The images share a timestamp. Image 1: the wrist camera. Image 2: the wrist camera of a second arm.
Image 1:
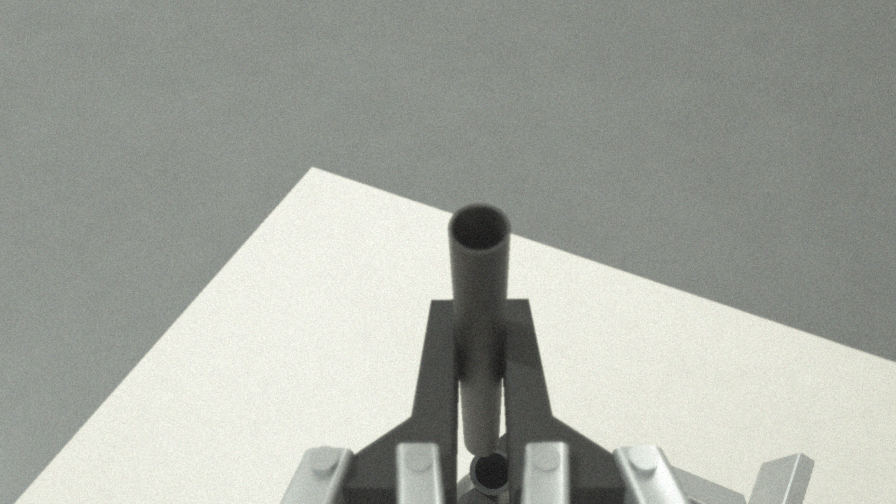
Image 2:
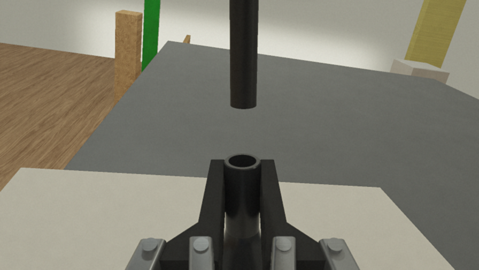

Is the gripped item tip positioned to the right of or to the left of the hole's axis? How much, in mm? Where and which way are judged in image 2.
Right, 0.3 mm
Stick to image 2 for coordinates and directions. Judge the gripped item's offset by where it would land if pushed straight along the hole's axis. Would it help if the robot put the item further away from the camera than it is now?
No
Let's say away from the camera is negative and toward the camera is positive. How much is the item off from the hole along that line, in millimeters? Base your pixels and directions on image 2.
-3.9 mm
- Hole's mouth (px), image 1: (492,470)
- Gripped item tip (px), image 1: (481,439)
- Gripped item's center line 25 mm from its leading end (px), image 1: (481,404)
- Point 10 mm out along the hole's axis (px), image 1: (493,460)
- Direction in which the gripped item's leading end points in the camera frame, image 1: [0.04, 0.58, 0.82]
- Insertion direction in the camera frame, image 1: [0.04, 0.57, 0.82]
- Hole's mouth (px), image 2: (242,160)
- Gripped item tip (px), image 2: (243,105)
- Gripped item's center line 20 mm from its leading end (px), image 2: (243,50)
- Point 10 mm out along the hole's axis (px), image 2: (242,136)
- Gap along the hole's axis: 21.1 mm
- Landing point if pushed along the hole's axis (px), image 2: (243,156)
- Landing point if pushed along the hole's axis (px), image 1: (481,462)
